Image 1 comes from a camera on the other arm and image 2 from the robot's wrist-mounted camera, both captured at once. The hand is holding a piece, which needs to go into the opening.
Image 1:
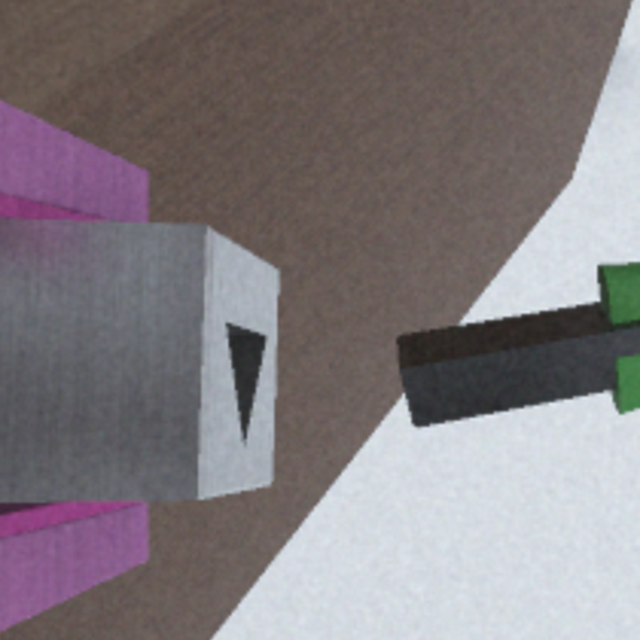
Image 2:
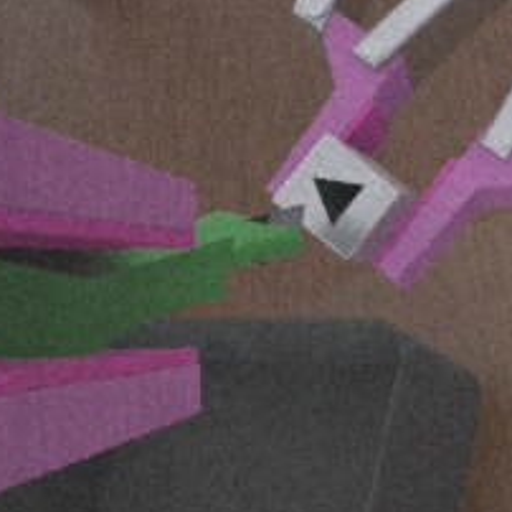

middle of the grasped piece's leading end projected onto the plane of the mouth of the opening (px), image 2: (309, 228)
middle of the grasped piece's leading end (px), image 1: (402, 378)
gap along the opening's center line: 10.5 mm
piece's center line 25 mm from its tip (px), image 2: (241, 237)
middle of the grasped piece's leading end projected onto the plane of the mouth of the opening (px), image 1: (275, 376)

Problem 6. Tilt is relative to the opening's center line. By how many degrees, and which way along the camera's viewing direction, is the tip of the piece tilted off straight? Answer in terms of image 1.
6° toward the camera

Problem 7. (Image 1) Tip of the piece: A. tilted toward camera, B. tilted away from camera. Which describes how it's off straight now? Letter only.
A

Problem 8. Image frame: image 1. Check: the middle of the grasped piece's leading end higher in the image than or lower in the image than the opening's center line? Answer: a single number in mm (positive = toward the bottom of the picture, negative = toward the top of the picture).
0.6

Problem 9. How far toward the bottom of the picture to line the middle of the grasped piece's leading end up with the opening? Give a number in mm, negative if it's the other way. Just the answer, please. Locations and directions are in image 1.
-0.6

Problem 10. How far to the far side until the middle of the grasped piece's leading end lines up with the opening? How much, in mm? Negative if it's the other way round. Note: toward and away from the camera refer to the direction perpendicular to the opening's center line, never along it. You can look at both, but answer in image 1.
-8.2
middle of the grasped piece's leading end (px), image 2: (288, 222)

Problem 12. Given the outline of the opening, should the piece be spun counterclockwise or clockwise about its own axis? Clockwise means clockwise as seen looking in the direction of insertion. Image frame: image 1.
clockwise

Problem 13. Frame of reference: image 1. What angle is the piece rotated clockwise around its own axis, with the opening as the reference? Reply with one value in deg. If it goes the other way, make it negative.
-25
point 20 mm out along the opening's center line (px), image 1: (509, 371)
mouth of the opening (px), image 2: (336, 196)

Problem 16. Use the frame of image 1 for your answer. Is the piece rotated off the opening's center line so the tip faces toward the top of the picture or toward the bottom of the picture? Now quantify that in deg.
11° down

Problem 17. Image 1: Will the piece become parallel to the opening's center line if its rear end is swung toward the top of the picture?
no
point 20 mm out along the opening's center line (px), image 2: (297, 180)
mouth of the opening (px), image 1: (246, 369)
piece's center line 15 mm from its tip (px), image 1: (571, 348)

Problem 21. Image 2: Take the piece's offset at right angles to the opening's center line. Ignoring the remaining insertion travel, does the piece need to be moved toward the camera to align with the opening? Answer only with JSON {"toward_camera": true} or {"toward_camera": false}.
{"toward_camera": true}

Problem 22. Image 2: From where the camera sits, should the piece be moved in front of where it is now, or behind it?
in front
